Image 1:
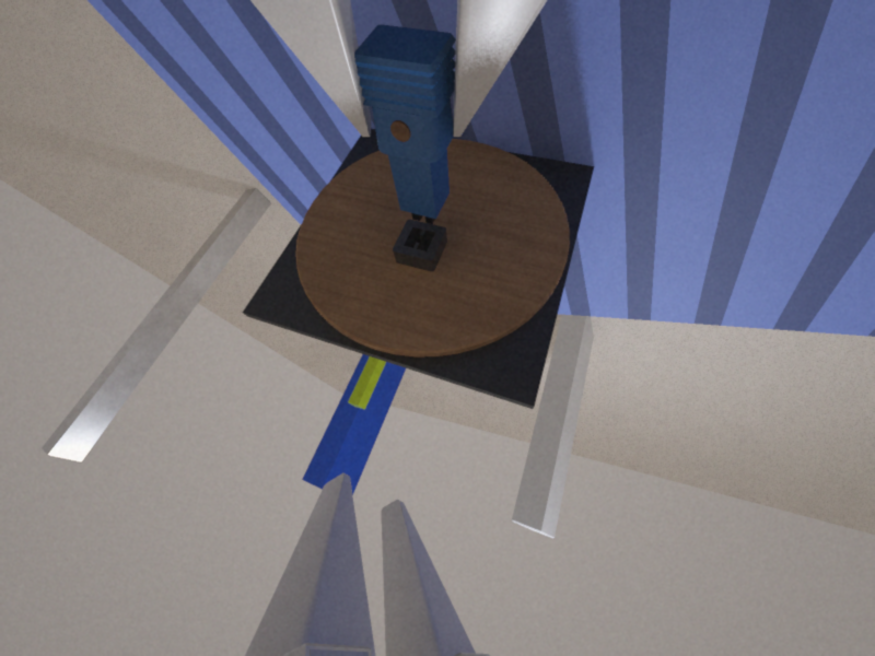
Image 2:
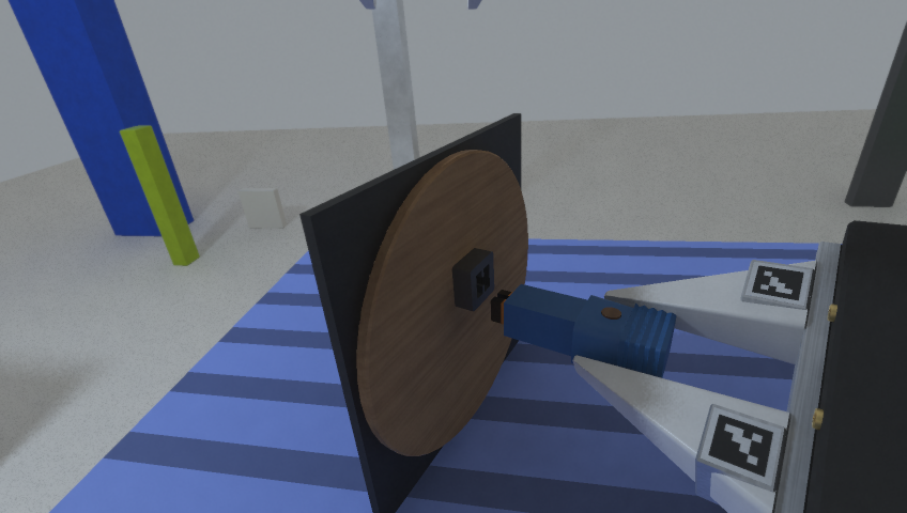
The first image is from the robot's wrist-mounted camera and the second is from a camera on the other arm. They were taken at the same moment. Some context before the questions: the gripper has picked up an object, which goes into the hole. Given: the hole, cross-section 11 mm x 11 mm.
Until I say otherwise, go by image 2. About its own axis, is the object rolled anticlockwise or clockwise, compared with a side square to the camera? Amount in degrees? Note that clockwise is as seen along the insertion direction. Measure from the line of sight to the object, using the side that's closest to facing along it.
36° anticlockwise
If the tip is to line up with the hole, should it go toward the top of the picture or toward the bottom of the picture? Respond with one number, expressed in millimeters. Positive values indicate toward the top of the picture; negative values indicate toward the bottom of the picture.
8.0
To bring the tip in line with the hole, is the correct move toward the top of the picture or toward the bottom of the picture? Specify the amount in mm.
8.0 mm up
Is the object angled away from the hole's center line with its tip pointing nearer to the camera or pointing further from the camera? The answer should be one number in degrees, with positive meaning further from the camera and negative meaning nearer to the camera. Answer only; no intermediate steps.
0
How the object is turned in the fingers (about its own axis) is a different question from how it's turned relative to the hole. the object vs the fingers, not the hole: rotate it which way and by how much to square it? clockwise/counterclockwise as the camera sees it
counterclockwise, 22°
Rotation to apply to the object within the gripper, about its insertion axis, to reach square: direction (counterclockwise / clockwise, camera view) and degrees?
counterclockwise, 22°
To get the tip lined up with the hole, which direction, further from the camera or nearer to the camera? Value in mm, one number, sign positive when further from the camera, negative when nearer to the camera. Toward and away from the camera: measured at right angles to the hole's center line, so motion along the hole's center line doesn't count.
-5.2
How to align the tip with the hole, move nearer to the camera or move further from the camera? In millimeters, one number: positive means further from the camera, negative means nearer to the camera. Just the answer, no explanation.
-5.2
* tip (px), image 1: (427, 214)
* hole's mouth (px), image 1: (419, 239)
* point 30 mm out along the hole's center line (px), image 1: (409, 184)
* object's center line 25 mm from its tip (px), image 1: (420, 165)
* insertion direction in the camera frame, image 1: [0.08, 0.45, 0.89]
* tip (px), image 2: (495, 304)
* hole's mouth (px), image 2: (483, 281)
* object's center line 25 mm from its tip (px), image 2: (554, 320)
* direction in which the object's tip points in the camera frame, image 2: [-0.85, -0.18, 0.49]
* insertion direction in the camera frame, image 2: [-0.85, -0.18, 0.49]
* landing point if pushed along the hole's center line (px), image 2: (483, 301)
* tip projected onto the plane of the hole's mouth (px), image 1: (428, 223)
